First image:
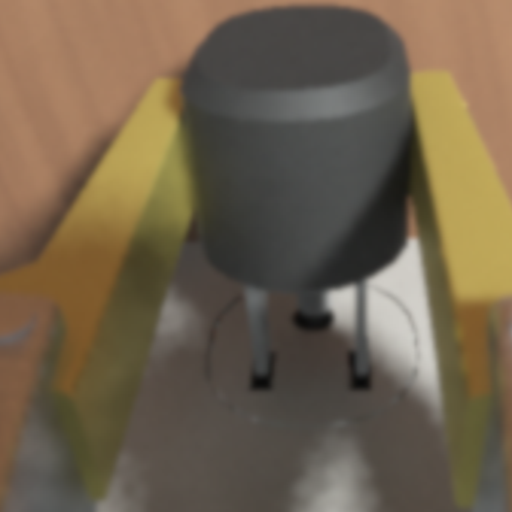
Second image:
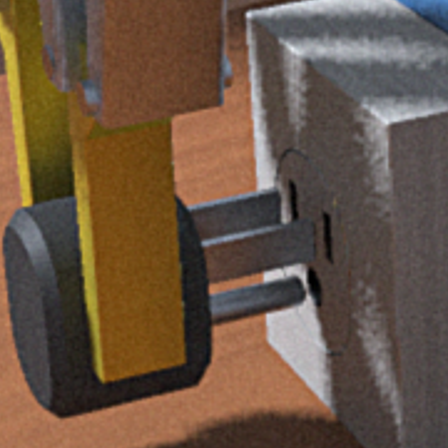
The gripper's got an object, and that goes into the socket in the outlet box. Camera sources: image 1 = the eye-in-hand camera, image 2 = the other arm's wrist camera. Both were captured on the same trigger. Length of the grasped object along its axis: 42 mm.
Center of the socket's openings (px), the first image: (312, 345)
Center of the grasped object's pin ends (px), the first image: (313, 334)
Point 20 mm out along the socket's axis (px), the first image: (305, 227)
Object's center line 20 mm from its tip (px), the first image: (306, 213)
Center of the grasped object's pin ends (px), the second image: (298, 254)
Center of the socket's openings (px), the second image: (312, 251)
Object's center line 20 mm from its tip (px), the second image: (173, 283)
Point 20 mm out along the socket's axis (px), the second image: (186, 280)
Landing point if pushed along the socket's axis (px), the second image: (311, 251)
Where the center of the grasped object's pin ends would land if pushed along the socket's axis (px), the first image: (314, 345)
